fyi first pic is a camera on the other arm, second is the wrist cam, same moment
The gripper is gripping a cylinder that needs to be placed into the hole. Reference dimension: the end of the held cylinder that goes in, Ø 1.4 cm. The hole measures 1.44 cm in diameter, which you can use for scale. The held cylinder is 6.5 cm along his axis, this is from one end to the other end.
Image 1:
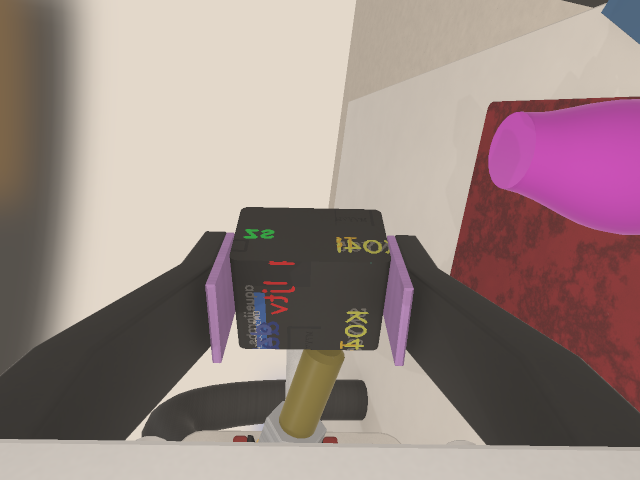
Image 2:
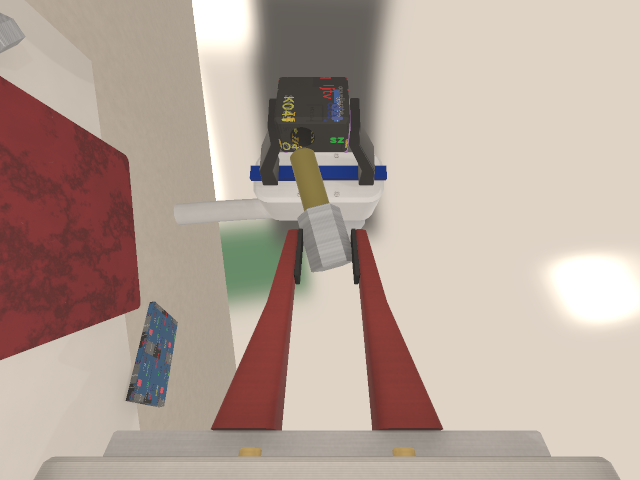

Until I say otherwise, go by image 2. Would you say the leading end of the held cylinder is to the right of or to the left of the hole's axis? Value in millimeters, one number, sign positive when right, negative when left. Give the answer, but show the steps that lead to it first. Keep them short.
Tip at (301, 153), hole at (302, 137)
Gap along the axis ≈ 11.8 mm
Pushed straight in, it lands at (302, 137)
Its miss has a component of 0.2 px left
Scale that way ≈ 1.76 px/mm
Offset = 0.2 / 1.76 = 0.1 mm
=> -0.1

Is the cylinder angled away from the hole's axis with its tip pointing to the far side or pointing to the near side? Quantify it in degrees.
9° to the near side

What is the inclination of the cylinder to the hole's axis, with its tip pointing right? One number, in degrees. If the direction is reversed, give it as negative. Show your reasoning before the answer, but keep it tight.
Tip at (301, 153)
50 mm back along its center line: (325, 238)
If it were straight, that would be at (297, 235)
The difference has a component of 29.6 px right
At about 2.04 px/mm, that's 29.6 / 2.04 = 14.5 mm
Its back end leans asin(14.5 / 50) = 17° that way, so its tip points left
=> -17
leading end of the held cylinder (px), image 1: (326, 346)
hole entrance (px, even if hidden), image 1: (327, 321)
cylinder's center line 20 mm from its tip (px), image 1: (309, 390)
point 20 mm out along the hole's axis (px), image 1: (325, 362)
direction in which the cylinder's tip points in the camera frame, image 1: [0.29, -0.87, -0.39]
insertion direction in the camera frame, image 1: [0.03, -0.82, -0.58]
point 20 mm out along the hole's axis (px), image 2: (300, 165)
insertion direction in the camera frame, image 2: [0.00, -0.91, 0.41]
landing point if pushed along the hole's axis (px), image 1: (328, 320)
